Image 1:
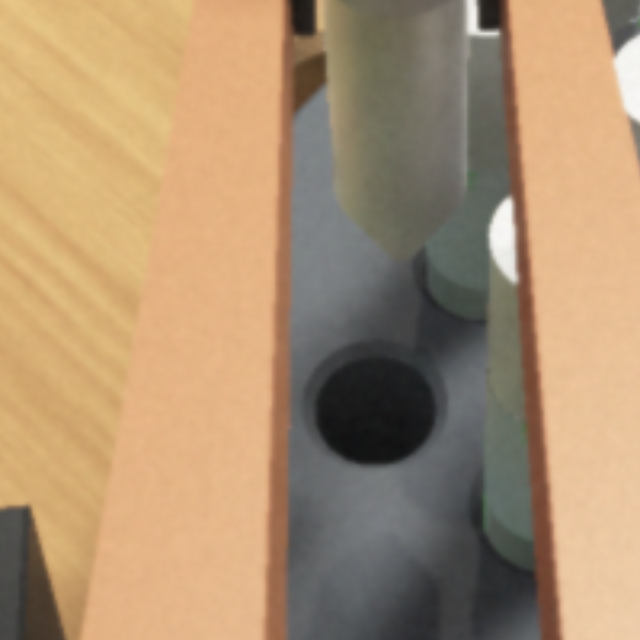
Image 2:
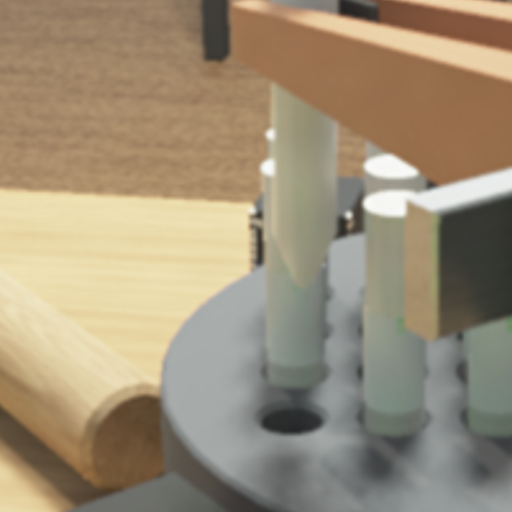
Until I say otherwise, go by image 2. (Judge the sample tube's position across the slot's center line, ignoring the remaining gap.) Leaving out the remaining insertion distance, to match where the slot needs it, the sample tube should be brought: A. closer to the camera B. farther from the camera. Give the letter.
A
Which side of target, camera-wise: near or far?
Far.
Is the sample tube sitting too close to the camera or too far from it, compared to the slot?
Too far
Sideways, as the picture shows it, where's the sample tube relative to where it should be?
Too far right
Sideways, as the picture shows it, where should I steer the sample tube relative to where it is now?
Further left
